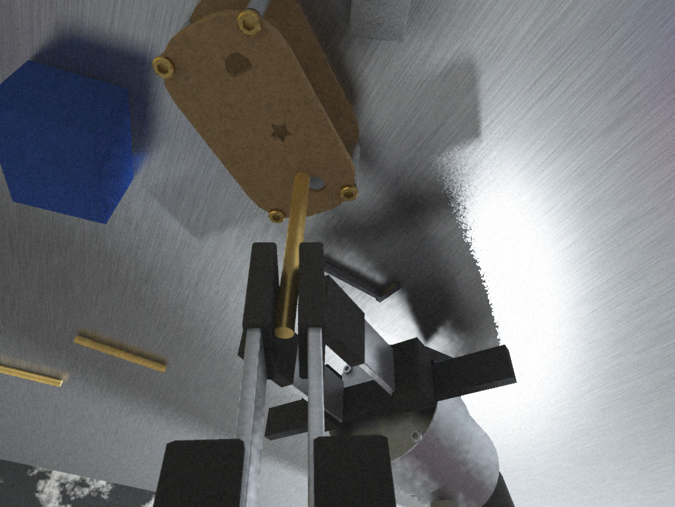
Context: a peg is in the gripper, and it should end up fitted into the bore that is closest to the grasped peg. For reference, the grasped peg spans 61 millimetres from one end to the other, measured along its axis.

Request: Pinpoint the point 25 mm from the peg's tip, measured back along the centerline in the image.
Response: (296, 230)

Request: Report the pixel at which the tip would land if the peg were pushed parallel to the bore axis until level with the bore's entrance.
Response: (302, 175)

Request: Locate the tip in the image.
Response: (302, 178)

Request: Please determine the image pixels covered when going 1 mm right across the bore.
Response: 2.9

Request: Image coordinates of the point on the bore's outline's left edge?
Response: (304, 183)

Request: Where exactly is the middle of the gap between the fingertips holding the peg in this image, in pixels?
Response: (289, 272)

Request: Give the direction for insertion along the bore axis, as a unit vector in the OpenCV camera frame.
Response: [0.08, -0.74, 0.67]

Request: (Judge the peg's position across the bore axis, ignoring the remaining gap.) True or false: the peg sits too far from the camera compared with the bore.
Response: False

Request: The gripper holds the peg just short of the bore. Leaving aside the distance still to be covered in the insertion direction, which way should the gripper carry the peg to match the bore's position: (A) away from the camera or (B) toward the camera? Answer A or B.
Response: A

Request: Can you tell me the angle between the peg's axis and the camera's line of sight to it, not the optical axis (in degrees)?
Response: 38

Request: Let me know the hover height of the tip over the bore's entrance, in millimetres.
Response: 1.4

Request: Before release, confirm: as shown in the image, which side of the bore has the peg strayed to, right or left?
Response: Left

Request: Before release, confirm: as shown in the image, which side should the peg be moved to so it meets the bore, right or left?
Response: Right

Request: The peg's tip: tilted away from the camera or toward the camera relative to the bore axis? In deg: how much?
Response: 1° away

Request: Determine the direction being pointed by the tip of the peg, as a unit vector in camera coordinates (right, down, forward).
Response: [0.02, -0.73, 0.68]

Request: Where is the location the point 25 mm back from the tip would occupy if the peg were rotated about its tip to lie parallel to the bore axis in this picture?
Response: (291, 230)

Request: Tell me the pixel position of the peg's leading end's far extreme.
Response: (301, 184)

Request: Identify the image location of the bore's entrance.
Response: (315, 185)

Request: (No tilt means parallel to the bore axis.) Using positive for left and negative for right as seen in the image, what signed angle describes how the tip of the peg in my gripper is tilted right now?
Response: 3°
